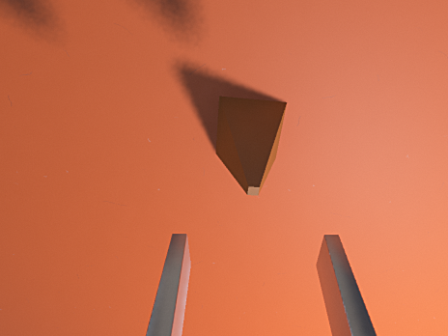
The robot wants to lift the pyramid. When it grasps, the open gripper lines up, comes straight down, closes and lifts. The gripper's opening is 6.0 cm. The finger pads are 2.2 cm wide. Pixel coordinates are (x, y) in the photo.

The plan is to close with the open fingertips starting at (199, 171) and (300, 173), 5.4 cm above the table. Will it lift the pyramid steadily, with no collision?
Yes
